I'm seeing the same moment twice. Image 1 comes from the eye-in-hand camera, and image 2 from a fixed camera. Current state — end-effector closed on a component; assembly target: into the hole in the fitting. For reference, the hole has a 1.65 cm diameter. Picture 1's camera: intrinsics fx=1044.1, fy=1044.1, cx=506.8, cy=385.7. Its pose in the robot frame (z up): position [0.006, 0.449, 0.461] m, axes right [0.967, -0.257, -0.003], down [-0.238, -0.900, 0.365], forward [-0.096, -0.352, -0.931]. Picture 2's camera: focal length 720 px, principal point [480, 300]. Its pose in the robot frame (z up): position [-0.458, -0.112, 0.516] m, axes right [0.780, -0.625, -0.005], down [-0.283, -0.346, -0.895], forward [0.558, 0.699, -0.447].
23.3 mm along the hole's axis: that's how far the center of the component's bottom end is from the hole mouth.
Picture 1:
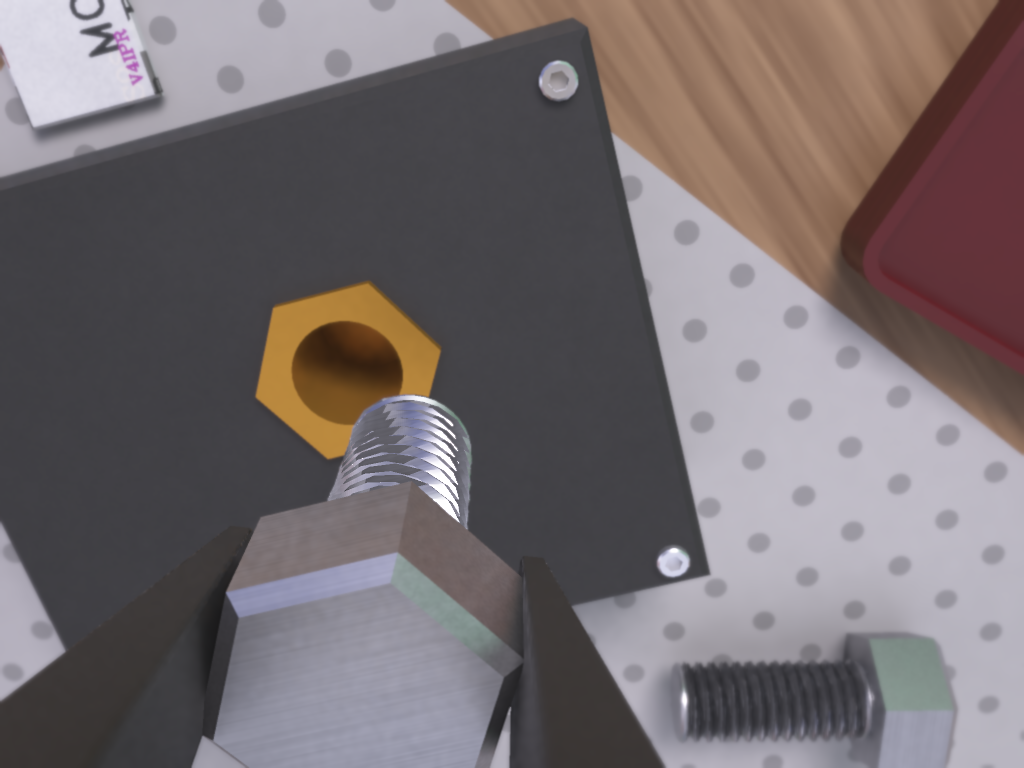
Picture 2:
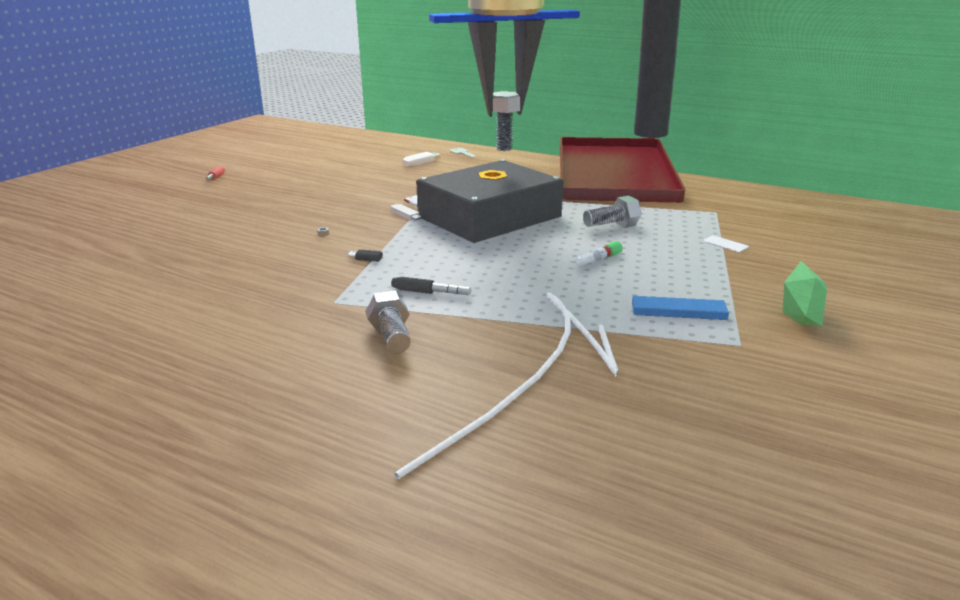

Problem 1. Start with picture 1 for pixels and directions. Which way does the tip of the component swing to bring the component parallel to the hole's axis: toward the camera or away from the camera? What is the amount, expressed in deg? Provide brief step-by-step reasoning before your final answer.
If it were straight, the component would be seen about 25° from end-on
It's seen about 25° from end-on
Its tail end leans 25 - 25 = 0°
Answer: 0°

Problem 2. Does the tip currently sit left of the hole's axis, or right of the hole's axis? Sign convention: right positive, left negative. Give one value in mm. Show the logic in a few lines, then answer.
Tip at [411, 448], hole at [347, 374]
Gap along the axis ≈ 23.3 mm
Pushed straight in, it lands at [425, 382]
Its miss has a component of 77.0 px right
Scale that way ≈ 6.78 px/mm
Offset = 77.0 / 6.78 = 11.4 mm
Answer: 11.4

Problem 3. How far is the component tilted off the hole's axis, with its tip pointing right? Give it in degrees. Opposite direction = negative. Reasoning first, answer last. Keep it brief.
Tip at [411, 448]
50 mm back along its center line: [358, 701]
If it were straight, that would be at [358, 701]
The difference has a component of 0.0 px right
At about 12.0 px/mm, that's 0.0 / 12.0 = 0.0 mm
Its tail end leans asin(0.0 / 50) = 0° that way
Answer: 0
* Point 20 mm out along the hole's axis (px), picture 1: [325, 428]
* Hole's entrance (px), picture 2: [492, 174]
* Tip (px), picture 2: [504, 149]
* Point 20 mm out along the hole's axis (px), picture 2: [492, 153]
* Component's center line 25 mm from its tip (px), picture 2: [504, 122]
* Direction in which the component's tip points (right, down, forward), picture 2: [0.00, 0.89, 0.45]
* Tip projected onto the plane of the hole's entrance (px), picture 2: [504, 173]

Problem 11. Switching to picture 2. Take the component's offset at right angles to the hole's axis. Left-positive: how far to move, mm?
11.0 mm
